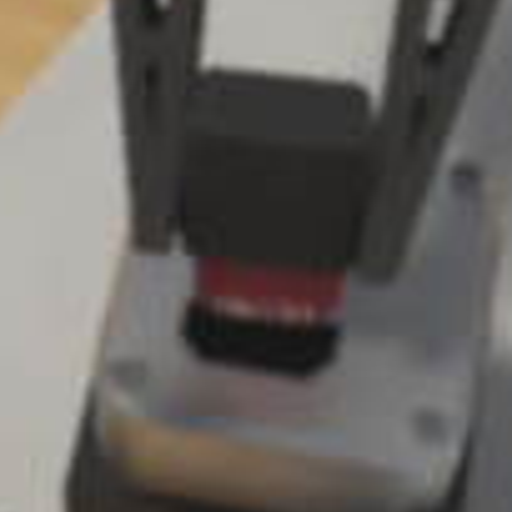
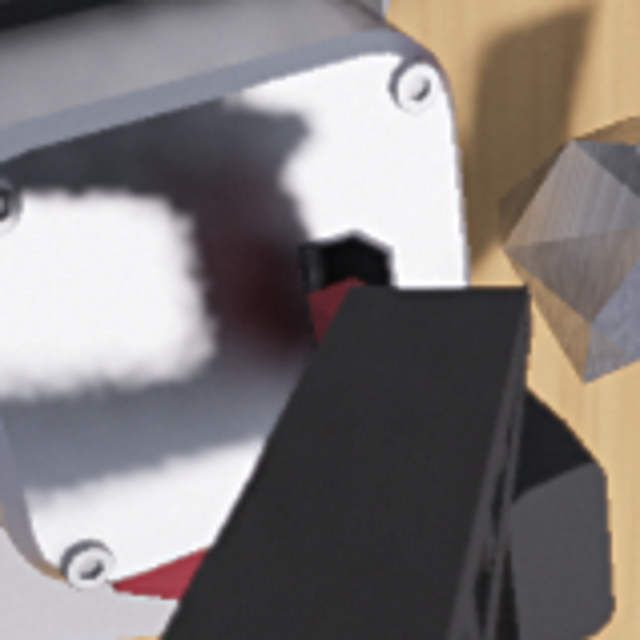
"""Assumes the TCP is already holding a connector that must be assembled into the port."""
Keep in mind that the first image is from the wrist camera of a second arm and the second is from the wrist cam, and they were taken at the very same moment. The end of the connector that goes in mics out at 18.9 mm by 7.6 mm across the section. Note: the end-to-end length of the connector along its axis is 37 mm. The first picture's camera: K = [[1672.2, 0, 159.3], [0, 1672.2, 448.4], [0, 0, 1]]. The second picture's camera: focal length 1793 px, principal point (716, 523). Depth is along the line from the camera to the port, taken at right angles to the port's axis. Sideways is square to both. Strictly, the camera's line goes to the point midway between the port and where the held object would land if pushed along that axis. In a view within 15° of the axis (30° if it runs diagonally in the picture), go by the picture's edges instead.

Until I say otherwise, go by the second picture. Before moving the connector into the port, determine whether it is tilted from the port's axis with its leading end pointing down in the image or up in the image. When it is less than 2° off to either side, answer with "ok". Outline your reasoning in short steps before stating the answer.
Leading end at (357, 361)
30 mm back along its center line: (522, 525)
If it were straight, that would be at (521, 519)
The difference has a component of 4.5 px down in the image
At about 11.57 px/mm, that's 4.5 / 11.57 = 0.4 mm
Its tail end leans asin(0.4 / 30) = 1° that way, so its leading end points up in the image
Answer: ok
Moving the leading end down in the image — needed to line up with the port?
No
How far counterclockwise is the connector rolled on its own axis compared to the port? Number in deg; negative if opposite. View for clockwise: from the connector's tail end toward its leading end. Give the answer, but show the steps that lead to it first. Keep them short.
Across its leading end, its midline runs from (322, 376) to (392, 347)
Matched to the port, that would run from (322, 374) to (392, 349)
So it's rolled about 2° counterclockwise
Answer: +2
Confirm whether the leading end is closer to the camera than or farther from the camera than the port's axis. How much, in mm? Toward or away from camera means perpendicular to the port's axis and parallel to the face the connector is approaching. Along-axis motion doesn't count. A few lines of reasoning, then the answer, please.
The second picture: leading end at (357, 361), port at (357, 324)
The first picture: leading end at (266, 294), port at (258, 341)
Let g be the gap along the axis, d the offset away from the second picture's camera, and s the offset downward in the second picture
s ≈ 2.7 mm
In the second picture it looks 2.5 mm out along the axis: 0.63 g + 0.78 d - 0.01 s = 2.5
In the first picture it looks 6.0 mm out along the axis: 0.53 g - 0.4 d + 0.75 s = 6.0
Solving: g = 6.2 mm, d = -1.8 mm
Answer: 1.8 mm closer
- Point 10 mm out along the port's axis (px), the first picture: (262, 299)
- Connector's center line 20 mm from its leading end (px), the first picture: (273, 200)
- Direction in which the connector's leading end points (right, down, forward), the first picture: [0.02, 0.47, 0.88]
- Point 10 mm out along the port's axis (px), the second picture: (406, 369)
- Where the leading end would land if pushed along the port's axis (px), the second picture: (327, 333)
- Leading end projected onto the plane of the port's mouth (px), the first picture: (263, 320)
